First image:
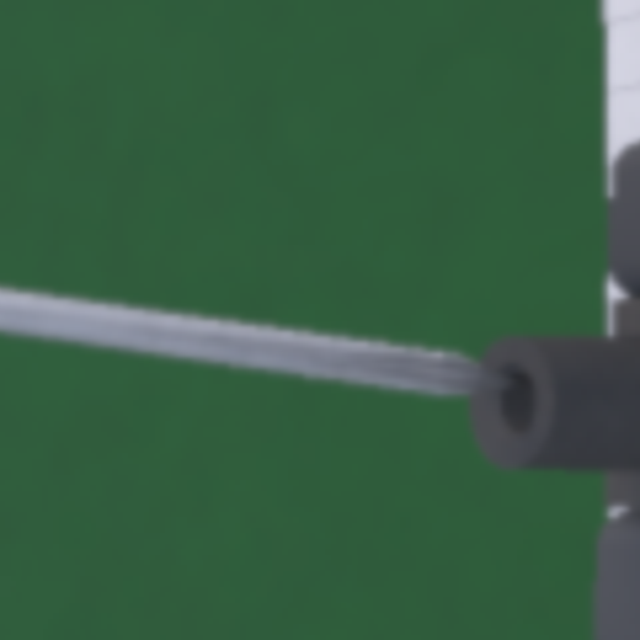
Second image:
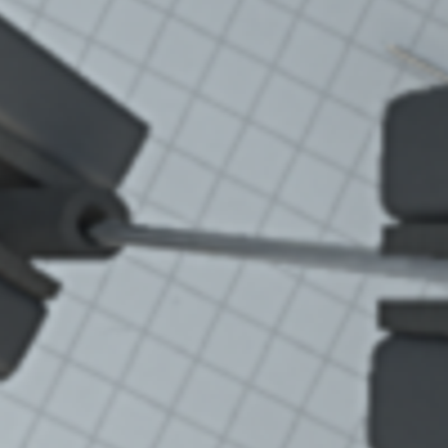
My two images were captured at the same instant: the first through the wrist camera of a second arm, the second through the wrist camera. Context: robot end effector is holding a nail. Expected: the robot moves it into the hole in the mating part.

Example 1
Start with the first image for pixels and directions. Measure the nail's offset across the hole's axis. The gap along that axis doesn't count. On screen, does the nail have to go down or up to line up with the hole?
Down
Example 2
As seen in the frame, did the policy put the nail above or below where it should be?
Above
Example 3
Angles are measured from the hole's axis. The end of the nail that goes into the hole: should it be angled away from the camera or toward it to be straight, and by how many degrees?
Toward the camera, 5°
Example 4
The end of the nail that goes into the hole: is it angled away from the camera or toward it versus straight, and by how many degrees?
Away from the camera, 5°
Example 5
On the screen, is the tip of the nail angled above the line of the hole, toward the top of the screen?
No
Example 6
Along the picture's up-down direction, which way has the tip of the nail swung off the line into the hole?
Downward
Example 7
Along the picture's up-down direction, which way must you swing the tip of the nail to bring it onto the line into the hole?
Upward
